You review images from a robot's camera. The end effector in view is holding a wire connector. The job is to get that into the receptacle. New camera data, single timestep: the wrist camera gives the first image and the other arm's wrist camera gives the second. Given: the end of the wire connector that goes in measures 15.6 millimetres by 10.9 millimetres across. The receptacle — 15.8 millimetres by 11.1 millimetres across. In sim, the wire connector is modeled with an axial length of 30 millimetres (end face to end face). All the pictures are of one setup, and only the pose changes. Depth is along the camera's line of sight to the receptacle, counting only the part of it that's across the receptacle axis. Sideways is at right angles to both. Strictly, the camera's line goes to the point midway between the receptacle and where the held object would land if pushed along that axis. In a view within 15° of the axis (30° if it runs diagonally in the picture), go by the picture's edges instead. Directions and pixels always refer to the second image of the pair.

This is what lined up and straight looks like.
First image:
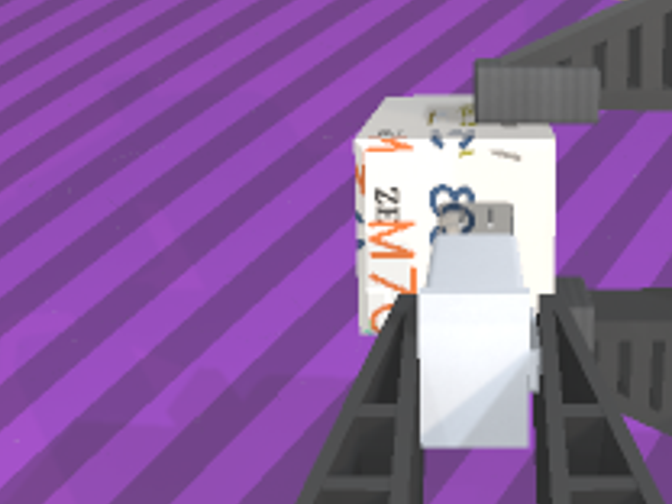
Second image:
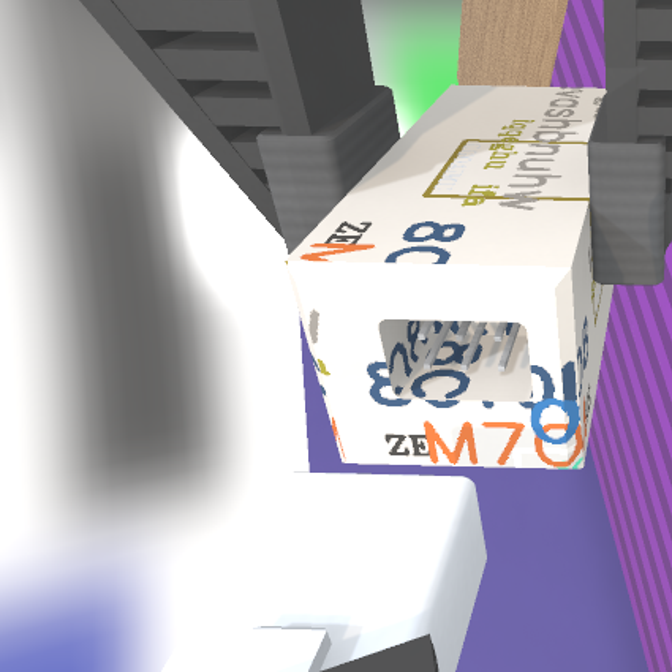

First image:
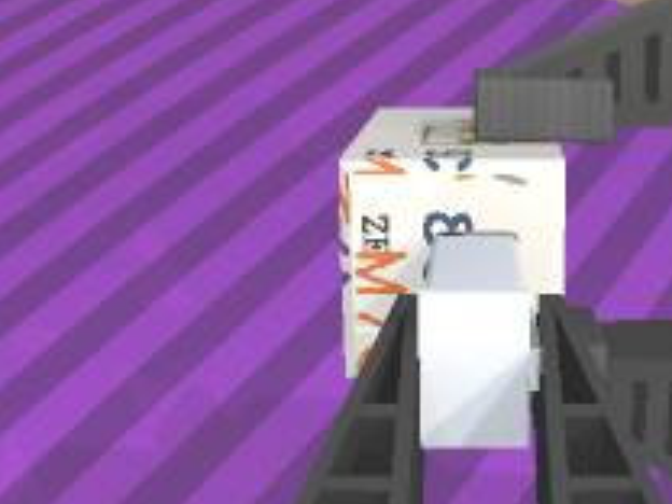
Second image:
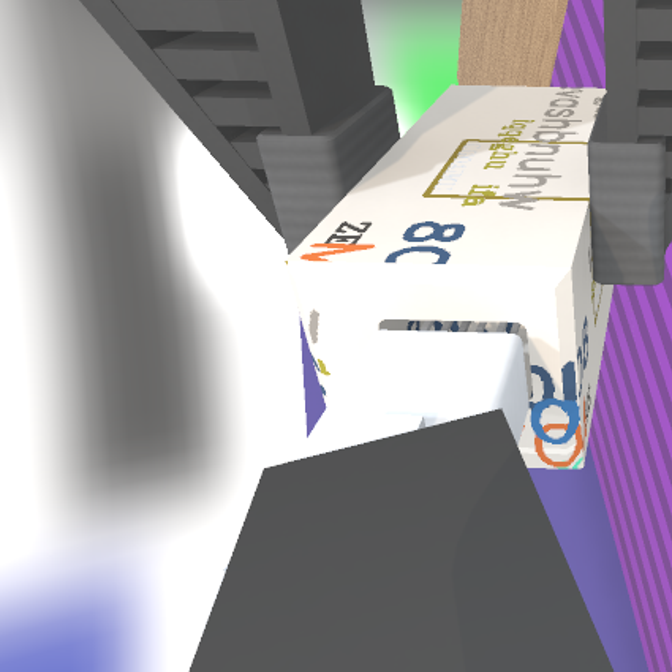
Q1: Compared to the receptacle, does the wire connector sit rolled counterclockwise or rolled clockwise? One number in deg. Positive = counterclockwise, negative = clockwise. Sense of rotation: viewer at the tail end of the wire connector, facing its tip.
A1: 0
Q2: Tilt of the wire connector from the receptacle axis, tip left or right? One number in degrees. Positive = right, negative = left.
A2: 0
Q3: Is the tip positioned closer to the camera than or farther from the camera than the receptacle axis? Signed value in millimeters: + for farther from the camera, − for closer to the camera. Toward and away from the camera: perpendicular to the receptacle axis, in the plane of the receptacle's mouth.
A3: 0.0
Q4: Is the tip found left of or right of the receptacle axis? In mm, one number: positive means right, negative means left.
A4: 0.0
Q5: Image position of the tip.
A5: (454, 370)
